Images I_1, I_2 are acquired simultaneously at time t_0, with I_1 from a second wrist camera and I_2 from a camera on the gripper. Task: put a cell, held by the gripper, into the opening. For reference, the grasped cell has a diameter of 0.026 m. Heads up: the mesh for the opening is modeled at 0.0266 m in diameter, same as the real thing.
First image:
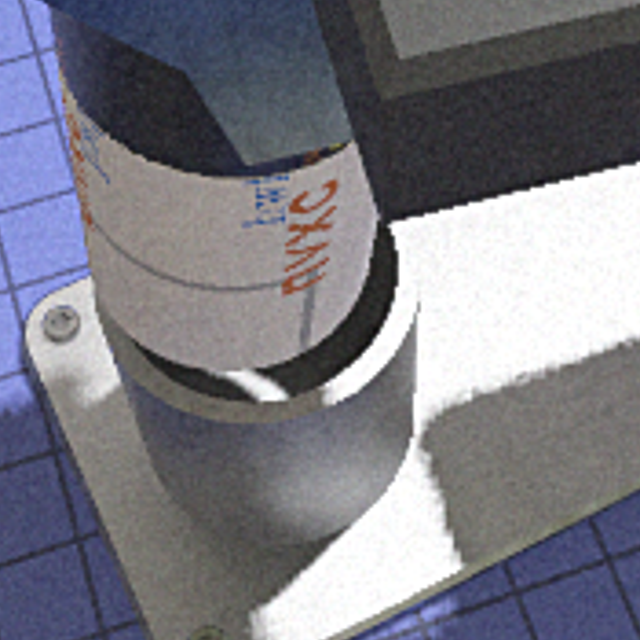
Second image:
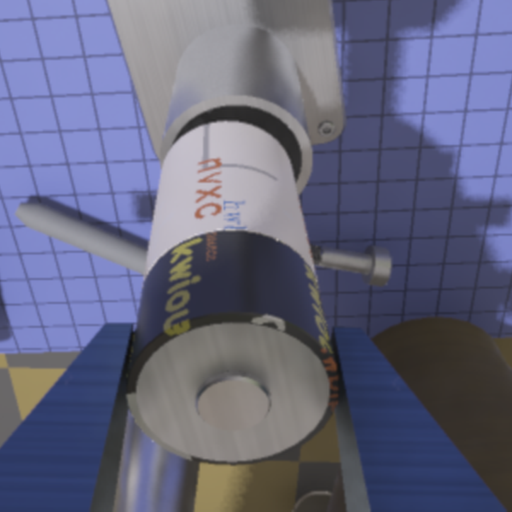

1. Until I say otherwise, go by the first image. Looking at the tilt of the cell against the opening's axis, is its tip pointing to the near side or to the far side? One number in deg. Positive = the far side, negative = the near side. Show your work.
Tip at (229, 241)
10 mm back along its center line: (230, 187)
If it were straight, that would be at (219, 186)
The difference has a component of 2.8 px to the near side
At about 10.04 px/mm, that's 2.8 / 10.04 = 0.3 mm
Its rear end leans asin(0.3 / 10) = 2° that way, so its tip points to the far side
Answer: +2
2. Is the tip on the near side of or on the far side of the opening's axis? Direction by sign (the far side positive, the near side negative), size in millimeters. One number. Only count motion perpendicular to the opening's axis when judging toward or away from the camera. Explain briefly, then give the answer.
The first image: tip at (229, 241), opening at (257, 268)
The second image: tip at (226, 179), opening at (235, 162)
Let g be the gap along the axis, d the offset away from the first image's camera, and s the offset to the right in the first image
s ≈ -2.1 mm
In the first image it looks 2.9 mm out along the axis: 0.46 g + 0.89 d + 0.01 s = 2.9
In the second image it looks 3.5 mm out along the axis: 0.57 g - 0.06 d - 0.82 s = 3.5
Solving: g = 3.3 mm, d = 1.6 mm
Answer: +1.6
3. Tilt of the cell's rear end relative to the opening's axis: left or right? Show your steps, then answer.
Tip at (229, 241)
10 mm back along its center line: (230, 187)
If it were straight, that would be at (219, 186)
The difference has a component of 10.8 px right
At about 11.64 px/mm, that's 10.8 / 11.64 = 0.9 mm
Its rear end leans asin(0.9 / 10) = 5° that way, so its tip points left
Answer: Right
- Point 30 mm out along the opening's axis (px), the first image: (229, 89)
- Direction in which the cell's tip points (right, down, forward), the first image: [-0.09, 0.48, 0.87]
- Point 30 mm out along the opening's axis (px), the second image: (234, 272)
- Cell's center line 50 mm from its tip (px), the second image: (233, 396)
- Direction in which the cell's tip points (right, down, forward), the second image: [-0.02, -0.41, 0.91]
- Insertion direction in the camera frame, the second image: [0.02, -0.49, 0.87]
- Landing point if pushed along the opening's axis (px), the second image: (227, 170)
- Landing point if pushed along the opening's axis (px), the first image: (232, 257)
